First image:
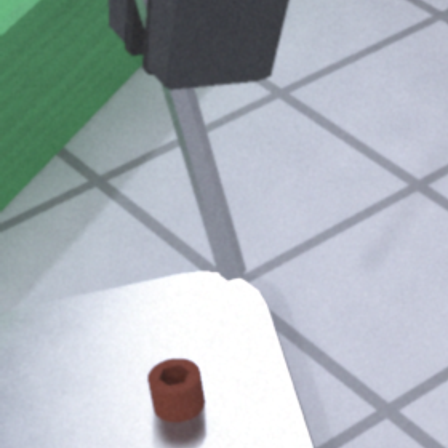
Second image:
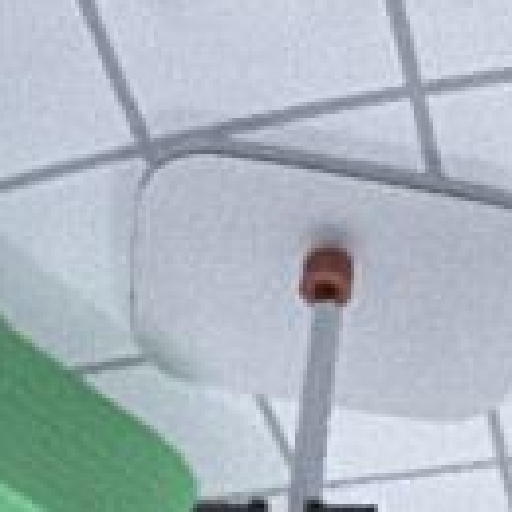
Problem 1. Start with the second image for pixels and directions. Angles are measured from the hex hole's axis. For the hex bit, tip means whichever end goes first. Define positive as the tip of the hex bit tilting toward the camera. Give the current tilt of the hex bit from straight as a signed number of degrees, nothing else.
6.1
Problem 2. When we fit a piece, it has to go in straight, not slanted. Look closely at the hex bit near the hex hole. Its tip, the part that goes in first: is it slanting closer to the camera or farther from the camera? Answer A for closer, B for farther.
A
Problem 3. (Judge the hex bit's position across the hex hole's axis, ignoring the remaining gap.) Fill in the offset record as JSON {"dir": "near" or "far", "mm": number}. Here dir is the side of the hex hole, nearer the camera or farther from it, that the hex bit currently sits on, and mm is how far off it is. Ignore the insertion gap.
{"dir": "near", "mm": 10.6}
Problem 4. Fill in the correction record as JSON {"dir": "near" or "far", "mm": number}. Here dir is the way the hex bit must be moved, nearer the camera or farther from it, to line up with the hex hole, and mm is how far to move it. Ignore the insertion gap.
{"dir": "far", "mm": 10.6}
